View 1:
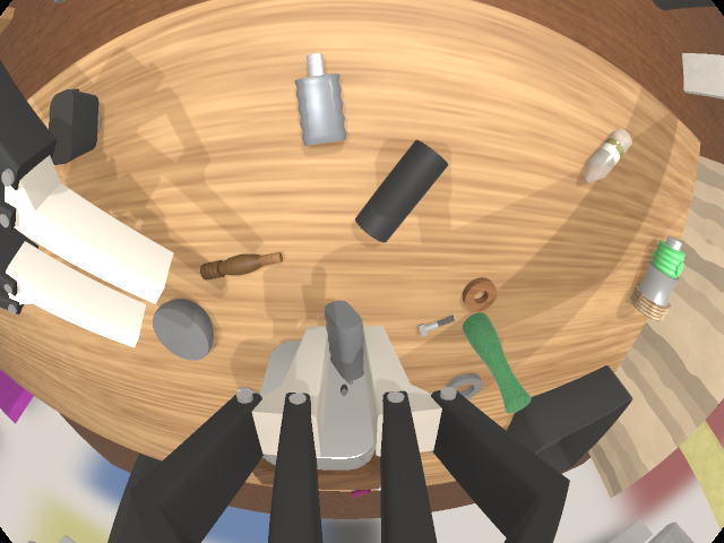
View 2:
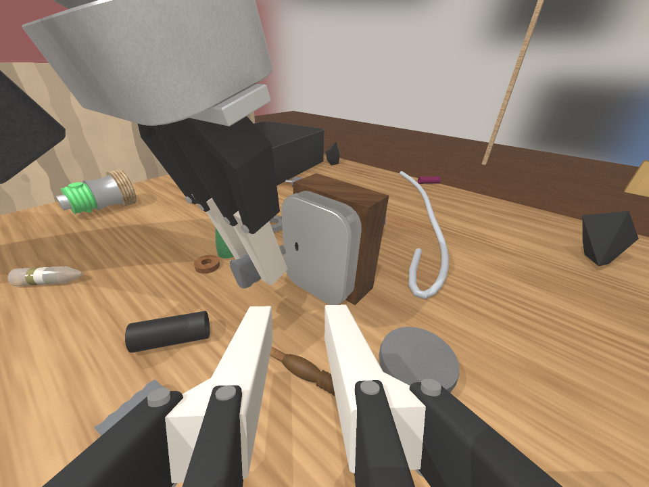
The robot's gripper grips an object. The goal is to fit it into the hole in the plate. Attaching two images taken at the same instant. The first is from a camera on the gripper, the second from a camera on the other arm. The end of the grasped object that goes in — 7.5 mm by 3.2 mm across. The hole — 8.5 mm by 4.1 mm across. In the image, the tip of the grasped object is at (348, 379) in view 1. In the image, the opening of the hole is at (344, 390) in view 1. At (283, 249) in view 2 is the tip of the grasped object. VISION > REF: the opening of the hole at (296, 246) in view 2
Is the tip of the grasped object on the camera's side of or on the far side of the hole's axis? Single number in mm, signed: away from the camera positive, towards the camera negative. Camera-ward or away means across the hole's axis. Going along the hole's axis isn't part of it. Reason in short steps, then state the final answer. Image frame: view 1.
View 1: tip at (348, 379), hole at (344, 390)
View 2: tip at (283, 249), hole at (296, 246)
Let g be the gap along the axis, d the offset away from view 1's camera, and s the offset to the right in view 1
s ≈ 2.5 mm
In view 1 it looks 5.3 mm out along the axis: 0.61 g + 0.8 d - 0.01 s = 5.3
In view 2 it looks -3.4 mm across the axis (down is positive): 0.74 d - 0.67 s = -3.4
Solving: g = 11.8 mm, d = -2.3 mm
Answer: -2.3

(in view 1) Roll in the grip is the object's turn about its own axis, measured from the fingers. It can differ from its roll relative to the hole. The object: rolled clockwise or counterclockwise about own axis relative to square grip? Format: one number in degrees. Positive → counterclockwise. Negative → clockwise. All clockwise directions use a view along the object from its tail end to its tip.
27

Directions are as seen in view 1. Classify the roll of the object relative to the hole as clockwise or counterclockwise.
Counterclockwise

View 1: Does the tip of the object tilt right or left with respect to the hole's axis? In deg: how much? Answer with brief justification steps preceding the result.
Tip at (348, 379)
30 mm back along its center line: (344, 339)
If it were straight, that would be at (348, 337)
The difference has a component of 3.4 px left
At about 2.22 px/mm, that's 3.4 / 2.22 = 1.5 mm
Its tail end leans asin(1.5 / 30) = 3° that way, so its tip points right
Answer: 3° right
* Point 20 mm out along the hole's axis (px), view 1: (343, 366)
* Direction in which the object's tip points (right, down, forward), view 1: [0.02, 0.87, 0.50]
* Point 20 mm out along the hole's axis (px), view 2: (278, 257)
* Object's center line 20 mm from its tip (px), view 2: (265, 260)
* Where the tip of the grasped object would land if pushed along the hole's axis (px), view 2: (294, 243)
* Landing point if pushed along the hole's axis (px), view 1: (348, 393)
